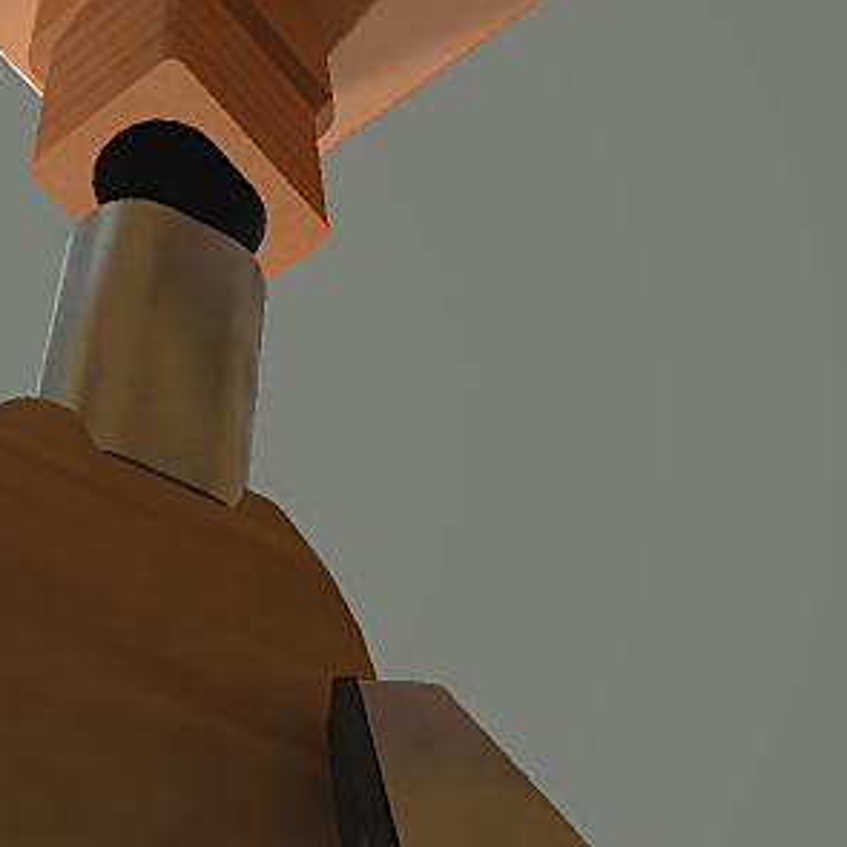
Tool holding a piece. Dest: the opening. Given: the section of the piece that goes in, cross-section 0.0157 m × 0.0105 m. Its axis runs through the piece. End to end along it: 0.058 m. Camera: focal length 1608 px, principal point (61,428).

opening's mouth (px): (179,202)
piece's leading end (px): (167,263)
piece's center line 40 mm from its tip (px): (99,723)
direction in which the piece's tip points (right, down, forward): [0.14, -0.75, 0.65]
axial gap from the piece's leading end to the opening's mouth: 14.4 mm
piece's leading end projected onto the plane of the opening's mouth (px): (169,172)
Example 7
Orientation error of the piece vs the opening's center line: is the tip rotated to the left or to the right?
right
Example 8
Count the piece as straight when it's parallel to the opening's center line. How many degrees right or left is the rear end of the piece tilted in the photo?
5° left.
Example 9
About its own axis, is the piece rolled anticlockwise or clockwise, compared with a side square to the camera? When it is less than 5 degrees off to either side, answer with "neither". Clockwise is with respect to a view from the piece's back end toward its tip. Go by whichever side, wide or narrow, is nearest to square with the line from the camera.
clockwise
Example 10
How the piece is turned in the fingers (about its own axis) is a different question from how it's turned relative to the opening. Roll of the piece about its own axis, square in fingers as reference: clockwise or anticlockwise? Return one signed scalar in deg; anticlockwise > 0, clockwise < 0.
-27
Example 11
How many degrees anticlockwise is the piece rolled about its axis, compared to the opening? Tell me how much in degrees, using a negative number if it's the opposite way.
20
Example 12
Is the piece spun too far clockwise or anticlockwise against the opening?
anticlockwise
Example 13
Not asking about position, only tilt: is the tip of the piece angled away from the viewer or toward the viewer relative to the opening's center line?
toward
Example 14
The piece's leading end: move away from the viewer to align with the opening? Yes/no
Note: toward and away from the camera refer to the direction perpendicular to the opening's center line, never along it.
yes
